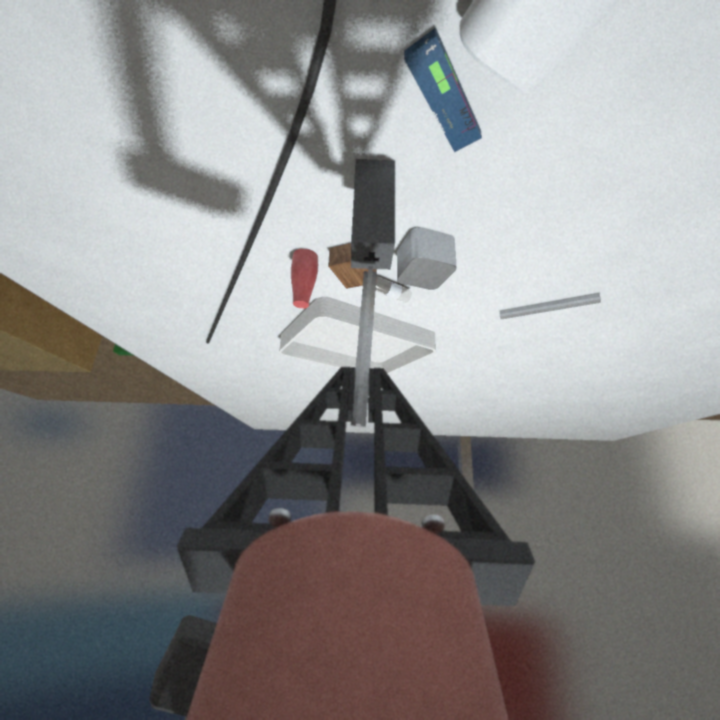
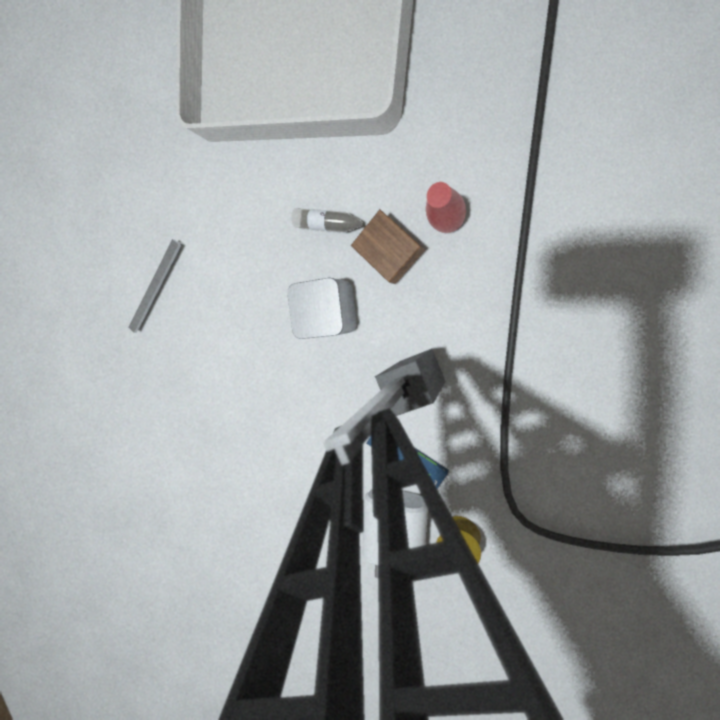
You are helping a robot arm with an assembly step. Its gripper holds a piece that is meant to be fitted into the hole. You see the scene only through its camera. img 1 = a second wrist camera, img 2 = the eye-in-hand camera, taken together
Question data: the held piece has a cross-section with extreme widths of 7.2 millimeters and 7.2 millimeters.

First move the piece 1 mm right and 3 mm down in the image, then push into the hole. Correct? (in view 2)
No. Tilt the piece's tail end 2 degrees left, pivoting on its tip. Then make that move, and push it straight in.
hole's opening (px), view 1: (371, 257)
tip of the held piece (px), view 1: (370, 270)
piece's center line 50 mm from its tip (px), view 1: (363, 356)
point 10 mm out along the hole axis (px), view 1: (371, 272)
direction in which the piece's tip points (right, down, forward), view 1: [0.08, -0.93, 0.37]
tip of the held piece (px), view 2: (398, 386)
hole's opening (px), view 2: (403, 389)
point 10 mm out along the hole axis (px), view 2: (398, 394)
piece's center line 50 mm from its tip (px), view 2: (372, 415)
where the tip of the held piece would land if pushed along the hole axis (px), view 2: (401, 384)
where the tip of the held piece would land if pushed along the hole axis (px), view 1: (370, 260)
